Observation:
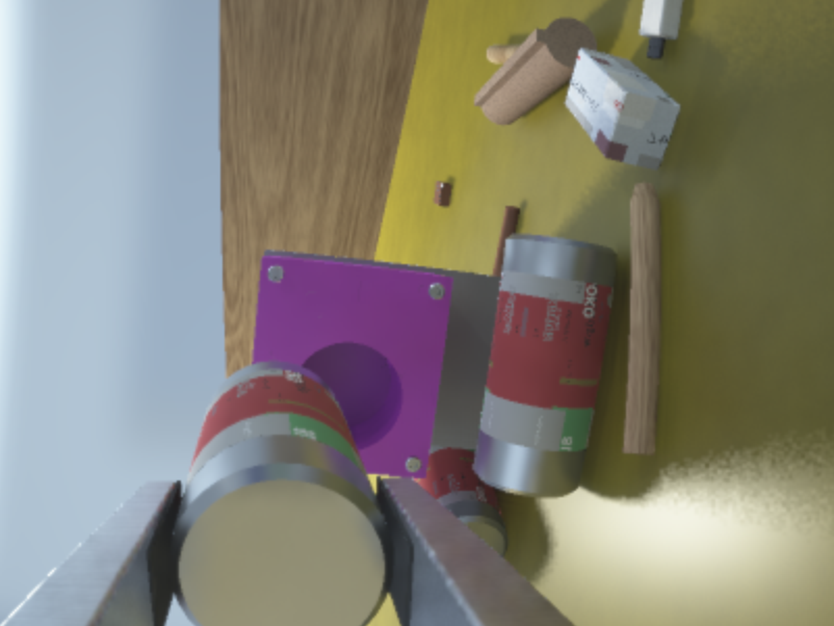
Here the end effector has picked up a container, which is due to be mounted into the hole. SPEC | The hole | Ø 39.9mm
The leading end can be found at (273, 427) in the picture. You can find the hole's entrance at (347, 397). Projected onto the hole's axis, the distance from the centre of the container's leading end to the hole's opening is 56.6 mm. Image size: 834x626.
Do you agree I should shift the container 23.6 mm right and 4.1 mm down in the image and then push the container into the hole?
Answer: No. Swing the container's rear end 3 deg left and 3 deg up in the image, pivoting on its leading end. Then make that move, and guide it straight in.

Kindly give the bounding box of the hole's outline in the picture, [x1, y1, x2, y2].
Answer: [291, 342, 402, 451]

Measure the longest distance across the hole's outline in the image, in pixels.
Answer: 112 px

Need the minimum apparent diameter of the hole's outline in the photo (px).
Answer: 108 px

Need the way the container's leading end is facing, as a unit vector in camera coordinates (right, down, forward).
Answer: [-0.07, -0.28, 0.96]

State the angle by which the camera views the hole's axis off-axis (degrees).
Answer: 13 deg

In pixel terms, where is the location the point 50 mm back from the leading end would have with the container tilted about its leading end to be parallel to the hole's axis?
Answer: (263, 488)

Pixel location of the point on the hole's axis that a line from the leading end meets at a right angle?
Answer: (359, 441)

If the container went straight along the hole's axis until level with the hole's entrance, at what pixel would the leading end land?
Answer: (280, 386)
